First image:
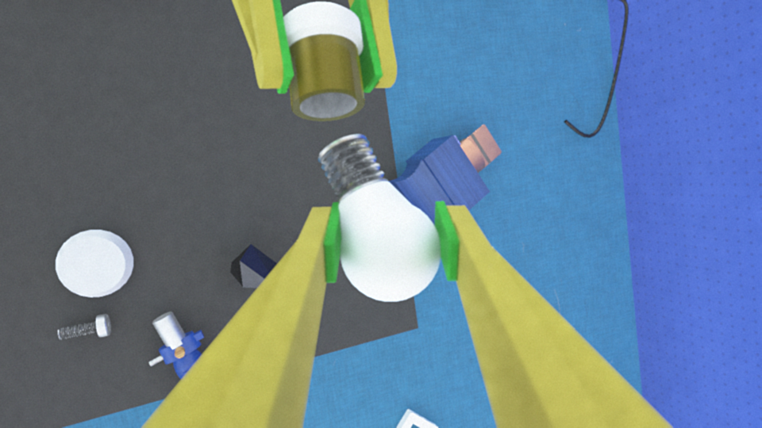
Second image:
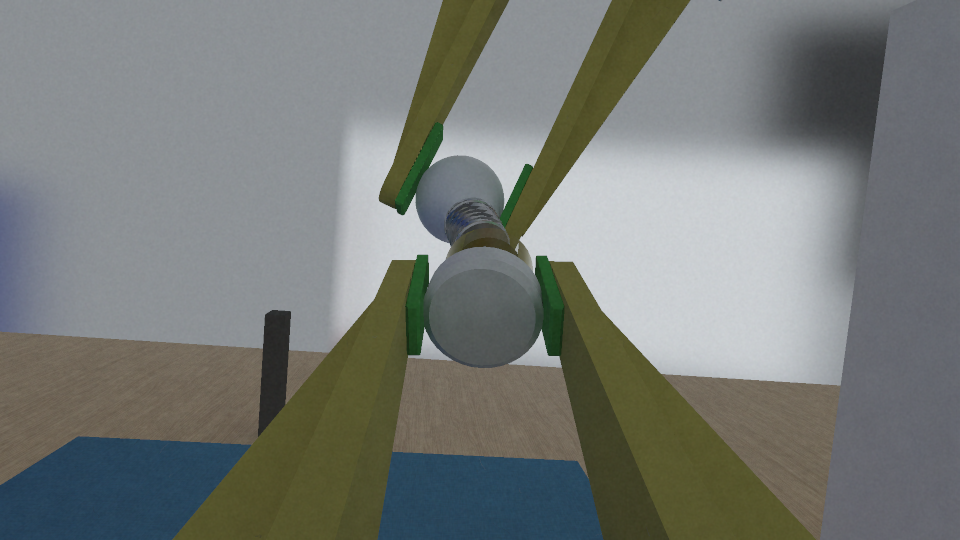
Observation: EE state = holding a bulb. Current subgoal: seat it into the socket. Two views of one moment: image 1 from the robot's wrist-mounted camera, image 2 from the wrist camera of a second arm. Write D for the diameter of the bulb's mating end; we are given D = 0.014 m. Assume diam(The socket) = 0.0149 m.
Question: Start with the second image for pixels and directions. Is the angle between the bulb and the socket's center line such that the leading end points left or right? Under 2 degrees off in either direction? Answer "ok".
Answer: Right
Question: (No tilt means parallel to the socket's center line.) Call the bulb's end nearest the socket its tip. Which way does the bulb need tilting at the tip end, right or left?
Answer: Left
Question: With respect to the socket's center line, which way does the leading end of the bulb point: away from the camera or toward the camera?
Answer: Away
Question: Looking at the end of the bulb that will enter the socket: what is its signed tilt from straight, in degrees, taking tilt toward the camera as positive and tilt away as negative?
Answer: -5°
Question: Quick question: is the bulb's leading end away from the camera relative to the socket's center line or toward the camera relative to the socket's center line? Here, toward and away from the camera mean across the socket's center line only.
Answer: Toward
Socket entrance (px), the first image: [328, 106]
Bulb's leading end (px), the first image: [342, 147]
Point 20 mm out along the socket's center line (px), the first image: [336, 178]
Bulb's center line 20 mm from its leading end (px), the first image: [374, 216]
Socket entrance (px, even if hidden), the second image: [488, 270]
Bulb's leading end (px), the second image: [482, 247]
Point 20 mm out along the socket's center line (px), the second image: [492, 240]
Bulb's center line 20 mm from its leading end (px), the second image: [466, 213]
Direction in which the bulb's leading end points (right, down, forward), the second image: [0.21, 0.47, -0.86]
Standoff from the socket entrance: 11.9 mm
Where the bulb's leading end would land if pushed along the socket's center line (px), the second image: [479, 265]
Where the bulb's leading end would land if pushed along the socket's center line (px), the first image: [336, 104]
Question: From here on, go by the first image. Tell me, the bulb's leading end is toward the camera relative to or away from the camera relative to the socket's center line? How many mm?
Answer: 0.2 mm toward
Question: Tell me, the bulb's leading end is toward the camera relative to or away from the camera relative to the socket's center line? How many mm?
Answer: 0.2 mm toward
